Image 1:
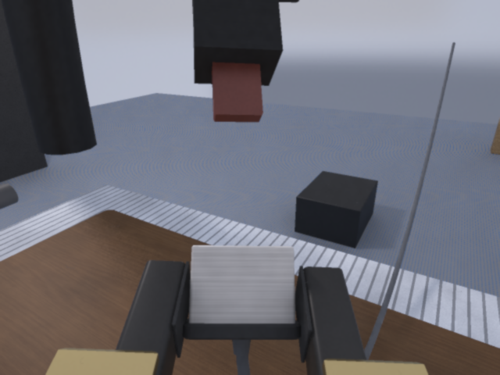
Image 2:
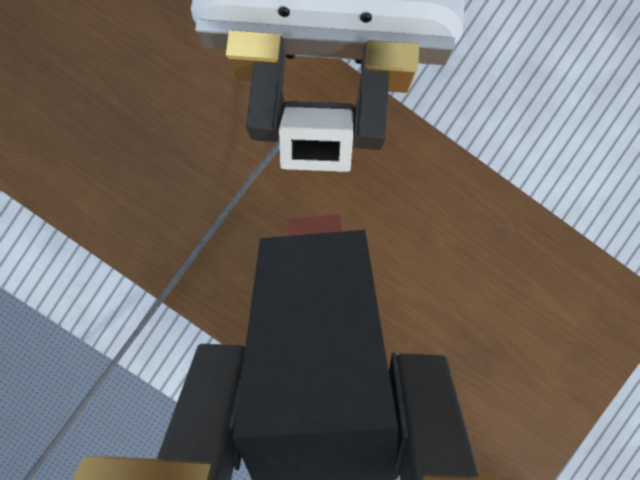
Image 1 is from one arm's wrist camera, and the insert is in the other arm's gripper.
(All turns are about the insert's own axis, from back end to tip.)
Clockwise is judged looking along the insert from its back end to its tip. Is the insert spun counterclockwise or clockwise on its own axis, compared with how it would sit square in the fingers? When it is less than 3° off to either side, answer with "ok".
counterclockwise
